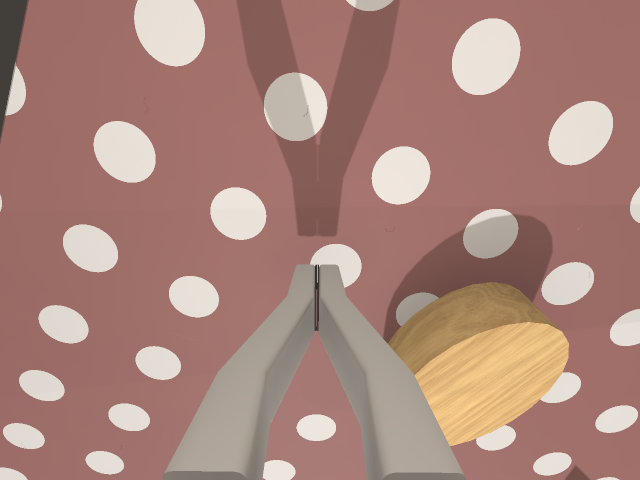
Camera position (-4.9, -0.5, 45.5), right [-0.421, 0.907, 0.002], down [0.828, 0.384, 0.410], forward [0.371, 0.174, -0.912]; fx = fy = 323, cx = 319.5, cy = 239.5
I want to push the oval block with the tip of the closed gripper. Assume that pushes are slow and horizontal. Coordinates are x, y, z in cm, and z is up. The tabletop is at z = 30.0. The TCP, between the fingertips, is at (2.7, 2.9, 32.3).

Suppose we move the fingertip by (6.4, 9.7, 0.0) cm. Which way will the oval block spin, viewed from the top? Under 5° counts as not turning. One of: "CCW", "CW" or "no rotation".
CCW

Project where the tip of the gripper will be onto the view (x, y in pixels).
(418, 424)

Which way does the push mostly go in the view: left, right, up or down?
down

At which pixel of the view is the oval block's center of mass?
(460, 366)

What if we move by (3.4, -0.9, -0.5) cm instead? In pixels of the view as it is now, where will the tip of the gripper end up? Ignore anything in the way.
(274, 323)

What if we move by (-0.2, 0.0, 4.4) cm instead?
(318, 346)
